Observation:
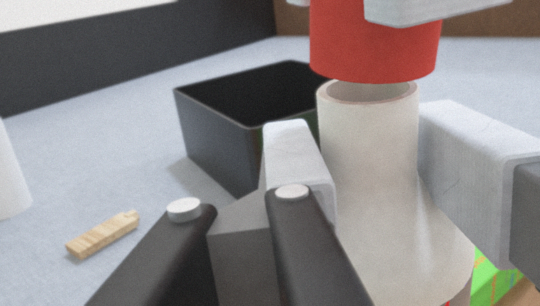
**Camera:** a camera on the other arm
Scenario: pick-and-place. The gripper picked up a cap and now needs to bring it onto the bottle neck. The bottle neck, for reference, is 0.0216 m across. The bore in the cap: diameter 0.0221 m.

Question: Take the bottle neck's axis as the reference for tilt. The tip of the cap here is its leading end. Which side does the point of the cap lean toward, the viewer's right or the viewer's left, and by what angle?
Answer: The viewer's left, 5°
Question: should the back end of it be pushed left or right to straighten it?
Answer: left
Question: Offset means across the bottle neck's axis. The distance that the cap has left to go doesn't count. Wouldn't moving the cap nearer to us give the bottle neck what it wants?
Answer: No
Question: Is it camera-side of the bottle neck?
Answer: Yes.
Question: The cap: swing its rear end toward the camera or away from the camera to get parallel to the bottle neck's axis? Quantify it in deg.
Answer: Away, 1 deg
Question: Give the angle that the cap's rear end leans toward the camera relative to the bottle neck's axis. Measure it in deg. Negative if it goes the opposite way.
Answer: 1
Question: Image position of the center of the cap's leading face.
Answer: (370, 64)
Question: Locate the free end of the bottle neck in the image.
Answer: (366, 87)
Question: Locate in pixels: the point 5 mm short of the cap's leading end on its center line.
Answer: (372, 40)
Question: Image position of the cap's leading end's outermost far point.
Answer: (369, 49)
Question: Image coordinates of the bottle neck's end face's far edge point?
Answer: (366, 73)
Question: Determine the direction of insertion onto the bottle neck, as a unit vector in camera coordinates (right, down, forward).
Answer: [0.12, 0.89, 0.44]
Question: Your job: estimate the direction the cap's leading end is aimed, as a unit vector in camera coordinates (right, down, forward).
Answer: [0.03, 0.88, 0.47]
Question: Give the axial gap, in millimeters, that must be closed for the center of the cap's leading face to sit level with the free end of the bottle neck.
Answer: 5.5 mm
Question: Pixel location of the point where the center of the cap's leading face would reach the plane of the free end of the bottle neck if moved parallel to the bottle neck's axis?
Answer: (370, 90)
